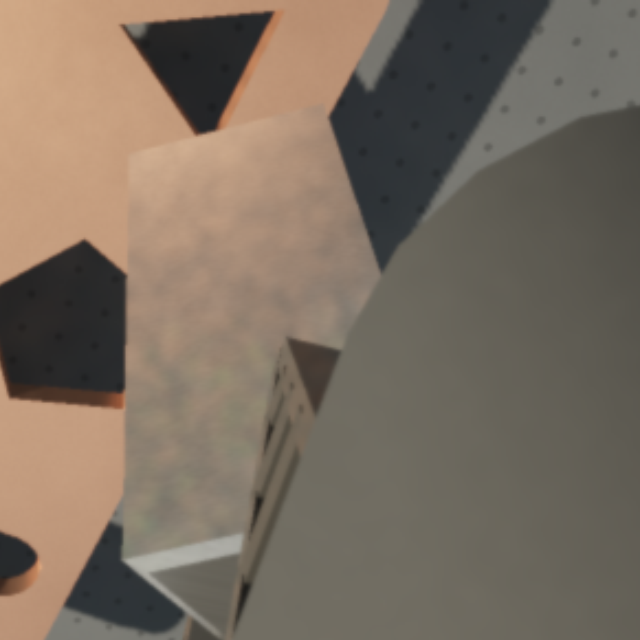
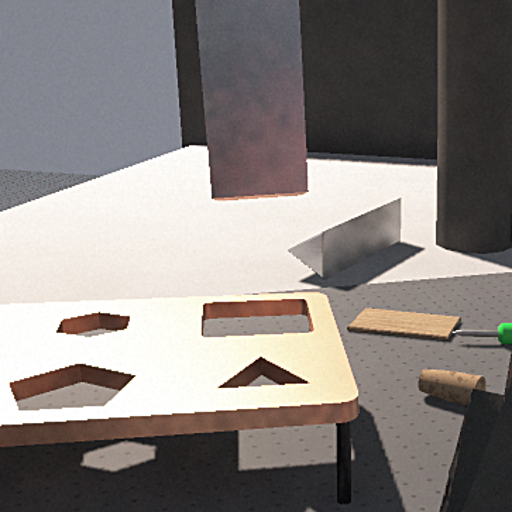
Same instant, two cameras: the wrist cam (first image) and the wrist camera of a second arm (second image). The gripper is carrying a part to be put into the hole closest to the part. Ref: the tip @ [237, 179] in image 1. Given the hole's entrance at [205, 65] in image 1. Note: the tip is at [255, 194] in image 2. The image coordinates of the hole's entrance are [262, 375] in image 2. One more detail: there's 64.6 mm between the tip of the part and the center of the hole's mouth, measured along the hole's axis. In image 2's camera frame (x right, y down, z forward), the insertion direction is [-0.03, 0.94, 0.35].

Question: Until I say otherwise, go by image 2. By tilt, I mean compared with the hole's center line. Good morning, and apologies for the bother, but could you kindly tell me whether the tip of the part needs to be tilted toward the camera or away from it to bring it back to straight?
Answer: Away

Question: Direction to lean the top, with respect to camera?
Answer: Toward the camera.

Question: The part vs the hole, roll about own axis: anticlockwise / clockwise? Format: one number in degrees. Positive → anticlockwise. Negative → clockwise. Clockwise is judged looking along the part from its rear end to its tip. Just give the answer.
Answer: 10

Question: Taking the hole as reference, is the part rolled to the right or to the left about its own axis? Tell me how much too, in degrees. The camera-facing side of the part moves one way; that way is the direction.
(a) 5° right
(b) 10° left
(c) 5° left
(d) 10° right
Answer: d

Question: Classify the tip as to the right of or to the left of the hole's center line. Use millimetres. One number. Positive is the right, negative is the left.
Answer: 0

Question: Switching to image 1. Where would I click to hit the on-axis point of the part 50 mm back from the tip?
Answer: [259, 315]

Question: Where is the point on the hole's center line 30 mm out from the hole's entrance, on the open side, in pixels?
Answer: [218, 113]

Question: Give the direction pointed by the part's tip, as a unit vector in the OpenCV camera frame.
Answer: [-0.01, -0.56, 0.83]

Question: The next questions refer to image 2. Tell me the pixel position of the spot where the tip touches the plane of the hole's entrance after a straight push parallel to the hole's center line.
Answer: [263, 375]

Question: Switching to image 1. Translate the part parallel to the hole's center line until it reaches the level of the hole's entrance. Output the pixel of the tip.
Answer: [206, 64]
